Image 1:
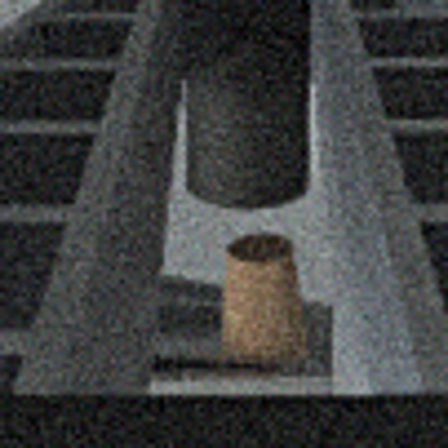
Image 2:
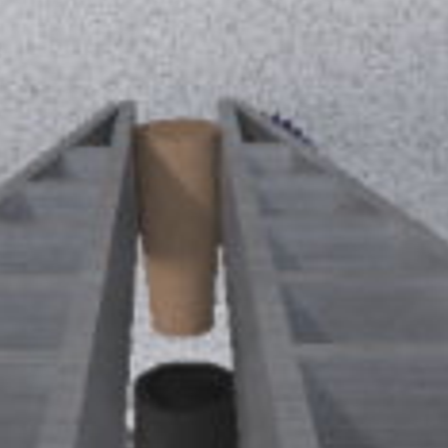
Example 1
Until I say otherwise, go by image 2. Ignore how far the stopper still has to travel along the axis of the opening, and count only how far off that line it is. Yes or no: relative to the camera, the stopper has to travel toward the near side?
Yes

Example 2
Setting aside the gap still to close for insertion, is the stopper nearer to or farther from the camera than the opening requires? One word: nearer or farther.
farther

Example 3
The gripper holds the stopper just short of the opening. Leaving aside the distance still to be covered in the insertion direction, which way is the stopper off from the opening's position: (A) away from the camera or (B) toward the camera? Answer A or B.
A

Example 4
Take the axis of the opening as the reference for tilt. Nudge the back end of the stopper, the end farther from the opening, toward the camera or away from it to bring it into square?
Toward the camera

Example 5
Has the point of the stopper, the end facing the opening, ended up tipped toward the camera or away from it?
Toward the camera

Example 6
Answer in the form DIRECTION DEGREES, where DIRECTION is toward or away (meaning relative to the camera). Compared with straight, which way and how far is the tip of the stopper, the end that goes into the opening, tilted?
toward 2
